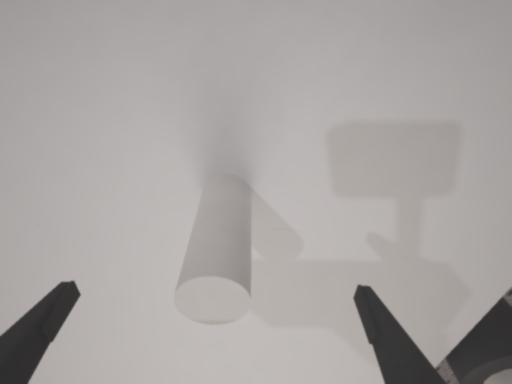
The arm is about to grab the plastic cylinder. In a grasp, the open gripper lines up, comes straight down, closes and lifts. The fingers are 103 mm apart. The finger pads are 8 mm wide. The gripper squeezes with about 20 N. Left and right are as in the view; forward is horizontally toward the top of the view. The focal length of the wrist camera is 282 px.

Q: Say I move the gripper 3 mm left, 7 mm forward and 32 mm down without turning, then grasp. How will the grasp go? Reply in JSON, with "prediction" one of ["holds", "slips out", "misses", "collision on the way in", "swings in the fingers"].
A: {"prediction": "slips out"}

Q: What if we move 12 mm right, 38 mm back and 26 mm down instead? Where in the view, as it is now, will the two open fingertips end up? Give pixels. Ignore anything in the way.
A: (151, 295) and (348, 297)

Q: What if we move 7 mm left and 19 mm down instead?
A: (85, 251) and (326, 255)

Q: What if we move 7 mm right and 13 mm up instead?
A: (78, 320) and (388, 323)

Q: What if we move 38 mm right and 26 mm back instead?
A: (191, 327) and (432, 329)

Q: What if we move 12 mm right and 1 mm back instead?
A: (111, 289) and (385, 292)

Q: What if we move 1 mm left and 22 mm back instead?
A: (94, 322) and (342, 325)

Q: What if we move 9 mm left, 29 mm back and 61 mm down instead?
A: (131, 235) and (301, 238)
